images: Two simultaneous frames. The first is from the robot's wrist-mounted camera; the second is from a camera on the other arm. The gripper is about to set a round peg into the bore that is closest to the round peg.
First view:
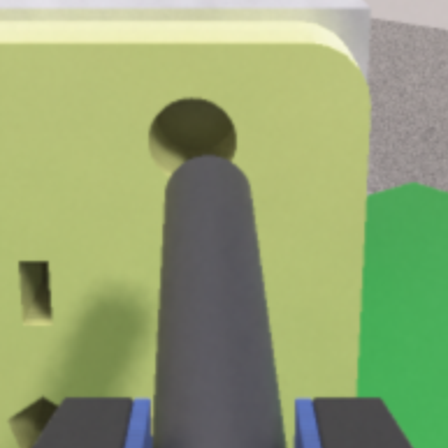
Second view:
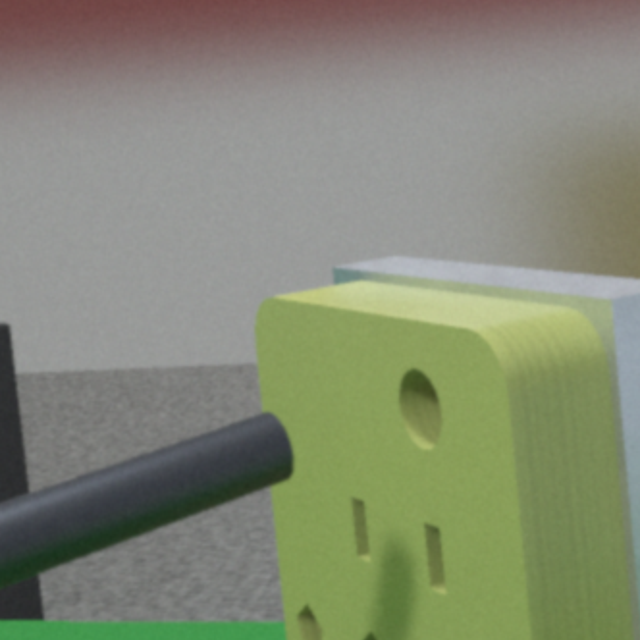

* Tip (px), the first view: x=208, y=196
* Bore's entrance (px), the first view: x=192, y=141
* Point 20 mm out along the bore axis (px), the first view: x=189, y=171
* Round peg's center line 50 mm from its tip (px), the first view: x=215, y=368
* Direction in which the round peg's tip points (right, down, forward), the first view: [-0.03, -0.43, 0.90]
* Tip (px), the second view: x=276, y=446
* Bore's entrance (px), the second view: x=420, y=408
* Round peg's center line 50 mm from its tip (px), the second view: x=27, y=535
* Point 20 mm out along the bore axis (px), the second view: x=336, y=429
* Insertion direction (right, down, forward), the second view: [0.80, -0.11, 0.59]
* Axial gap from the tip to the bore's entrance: 35.3 mm
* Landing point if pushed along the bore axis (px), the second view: x=428, y=408
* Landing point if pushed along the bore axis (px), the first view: x=210, y=138
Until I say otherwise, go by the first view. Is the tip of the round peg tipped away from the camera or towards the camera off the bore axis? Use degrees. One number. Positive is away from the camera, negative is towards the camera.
-5
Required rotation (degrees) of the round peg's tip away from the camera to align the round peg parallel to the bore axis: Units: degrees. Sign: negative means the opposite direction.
5
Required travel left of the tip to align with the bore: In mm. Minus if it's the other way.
3.5
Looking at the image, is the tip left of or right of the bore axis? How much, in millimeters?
Right, 3.5 mm
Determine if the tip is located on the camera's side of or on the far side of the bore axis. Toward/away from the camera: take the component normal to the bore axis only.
Camera's side
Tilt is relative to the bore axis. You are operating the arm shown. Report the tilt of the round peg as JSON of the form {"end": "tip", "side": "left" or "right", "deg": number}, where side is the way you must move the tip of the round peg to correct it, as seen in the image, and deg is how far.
{"end": "tip", "side": "right", "deg": 2}
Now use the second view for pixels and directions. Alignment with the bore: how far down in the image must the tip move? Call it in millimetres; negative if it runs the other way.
-0.4
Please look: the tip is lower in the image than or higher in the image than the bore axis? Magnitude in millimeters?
Lower, 0.4 mm
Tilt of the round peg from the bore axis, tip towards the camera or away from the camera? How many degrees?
0°
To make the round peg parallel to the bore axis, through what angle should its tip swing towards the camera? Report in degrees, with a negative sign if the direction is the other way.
0
